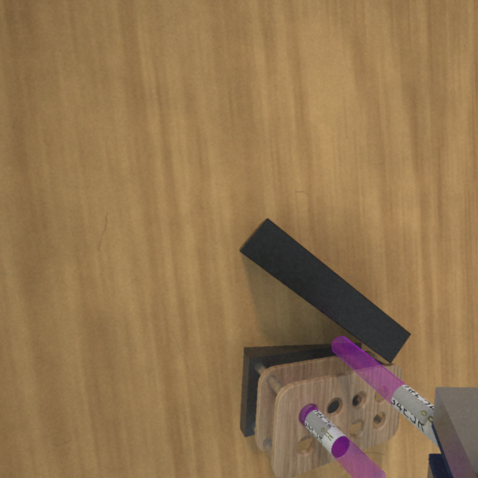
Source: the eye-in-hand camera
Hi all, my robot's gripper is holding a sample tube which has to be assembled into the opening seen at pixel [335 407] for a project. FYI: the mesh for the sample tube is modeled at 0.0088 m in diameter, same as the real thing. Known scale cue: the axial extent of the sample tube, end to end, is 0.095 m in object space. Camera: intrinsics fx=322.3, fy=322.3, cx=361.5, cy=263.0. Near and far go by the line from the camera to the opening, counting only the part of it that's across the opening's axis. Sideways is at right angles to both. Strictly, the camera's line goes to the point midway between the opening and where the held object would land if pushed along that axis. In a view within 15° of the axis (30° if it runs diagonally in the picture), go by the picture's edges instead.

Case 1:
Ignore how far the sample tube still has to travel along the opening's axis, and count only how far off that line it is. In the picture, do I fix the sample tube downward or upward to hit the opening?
Fix it downward in the picture.

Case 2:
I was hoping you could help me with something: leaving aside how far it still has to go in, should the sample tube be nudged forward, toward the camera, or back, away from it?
back

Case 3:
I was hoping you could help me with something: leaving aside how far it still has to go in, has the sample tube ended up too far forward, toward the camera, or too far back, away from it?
forward

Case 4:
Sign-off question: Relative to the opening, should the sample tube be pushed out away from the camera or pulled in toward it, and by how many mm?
Out away from the camera, 25.2 mm

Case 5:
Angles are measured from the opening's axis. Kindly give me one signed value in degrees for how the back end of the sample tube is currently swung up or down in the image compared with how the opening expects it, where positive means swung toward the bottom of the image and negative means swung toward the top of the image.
+6.9°

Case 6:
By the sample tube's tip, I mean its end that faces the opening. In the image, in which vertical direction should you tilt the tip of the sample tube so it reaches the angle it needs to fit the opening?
Down

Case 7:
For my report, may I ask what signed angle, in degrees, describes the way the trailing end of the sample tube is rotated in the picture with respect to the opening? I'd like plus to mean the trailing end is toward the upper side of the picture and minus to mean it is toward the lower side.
-6.9°
